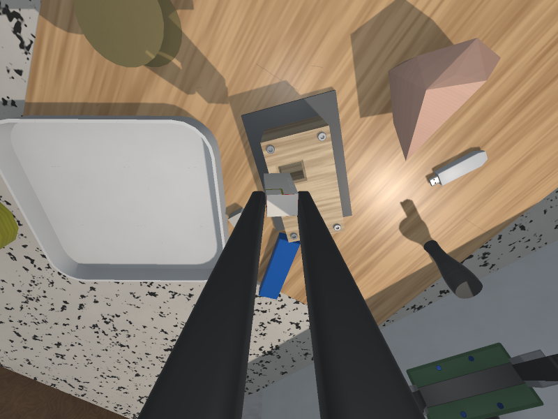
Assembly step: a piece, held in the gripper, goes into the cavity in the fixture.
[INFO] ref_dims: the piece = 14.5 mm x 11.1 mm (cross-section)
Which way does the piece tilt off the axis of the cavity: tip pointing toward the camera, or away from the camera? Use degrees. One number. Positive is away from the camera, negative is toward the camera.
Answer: 1.4
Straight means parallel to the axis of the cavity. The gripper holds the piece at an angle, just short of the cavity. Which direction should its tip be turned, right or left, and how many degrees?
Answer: Right, 5.9 degrees
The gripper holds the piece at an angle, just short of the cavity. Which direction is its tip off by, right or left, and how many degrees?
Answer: Left, 5.9 degrees
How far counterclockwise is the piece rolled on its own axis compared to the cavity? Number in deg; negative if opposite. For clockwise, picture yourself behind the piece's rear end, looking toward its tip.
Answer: -13.9
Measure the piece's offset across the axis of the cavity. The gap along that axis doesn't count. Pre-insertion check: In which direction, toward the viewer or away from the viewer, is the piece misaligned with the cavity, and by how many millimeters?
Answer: Toward the viewer, 6.3 mm
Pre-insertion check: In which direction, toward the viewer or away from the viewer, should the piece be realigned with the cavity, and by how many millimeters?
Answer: Away from the viewer, 6.3 mm
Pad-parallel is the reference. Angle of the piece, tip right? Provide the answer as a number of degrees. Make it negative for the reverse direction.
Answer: -5.8
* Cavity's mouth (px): (291, 173)
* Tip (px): (276, 182)
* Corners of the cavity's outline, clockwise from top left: (277, 167), (301, 161), (304, 178), (282, 184)
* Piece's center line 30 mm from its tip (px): (282, 205)
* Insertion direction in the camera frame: [0.01, -0.48, 0.88]
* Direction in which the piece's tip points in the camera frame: [-0.10, -0.45, 0.89]
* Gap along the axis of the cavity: 30.7 mm
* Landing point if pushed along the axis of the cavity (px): (277, 165)
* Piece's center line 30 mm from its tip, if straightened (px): (275, 207)
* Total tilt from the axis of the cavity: 6.1°
